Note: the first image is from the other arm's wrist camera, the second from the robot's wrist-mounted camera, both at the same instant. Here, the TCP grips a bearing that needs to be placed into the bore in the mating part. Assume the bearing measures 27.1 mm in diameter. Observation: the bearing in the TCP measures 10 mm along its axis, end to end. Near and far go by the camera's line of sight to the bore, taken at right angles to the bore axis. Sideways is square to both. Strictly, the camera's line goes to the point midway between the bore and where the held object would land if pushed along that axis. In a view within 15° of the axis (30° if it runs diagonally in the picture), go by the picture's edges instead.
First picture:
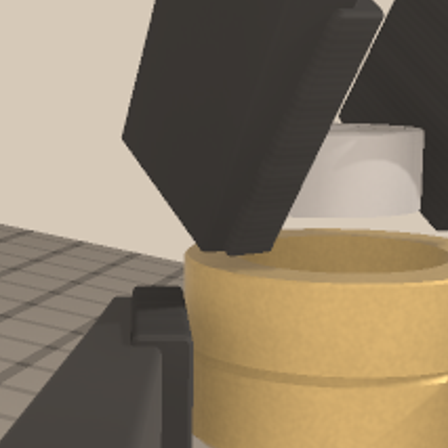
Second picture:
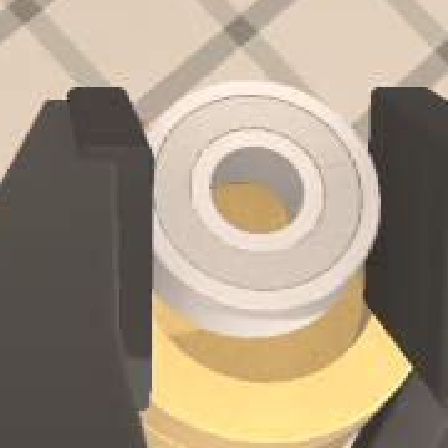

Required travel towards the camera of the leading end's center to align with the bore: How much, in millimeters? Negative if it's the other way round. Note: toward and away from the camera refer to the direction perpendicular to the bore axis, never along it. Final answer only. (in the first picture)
0.7
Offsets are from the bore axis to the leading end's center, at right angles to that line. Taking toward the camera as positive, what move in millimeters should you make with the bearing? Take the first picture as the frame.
0.7 mm
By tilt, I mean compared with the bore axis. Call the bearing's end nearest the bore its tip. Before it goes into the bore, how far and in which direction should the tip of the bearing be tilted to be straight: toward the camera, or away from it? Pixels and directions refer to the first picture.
2° away from the camera
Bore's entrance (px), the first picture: [342, 253]
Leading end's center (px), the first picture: [314, 205]
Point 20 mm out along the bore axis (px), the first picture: [347, 99]
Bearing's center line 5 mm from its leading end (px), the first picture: [315, 167]
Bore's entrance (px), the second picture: [258, 264]
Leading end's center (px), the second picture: [242, 223]
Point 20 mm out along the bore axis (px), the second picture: [284, 206]
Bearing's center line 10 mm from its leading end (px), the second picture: [256, 190]
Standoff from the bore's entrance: 6.1 mm
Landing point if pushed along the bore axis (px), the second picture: [235, 240]
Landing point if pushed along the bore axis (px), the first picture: [313, 251]
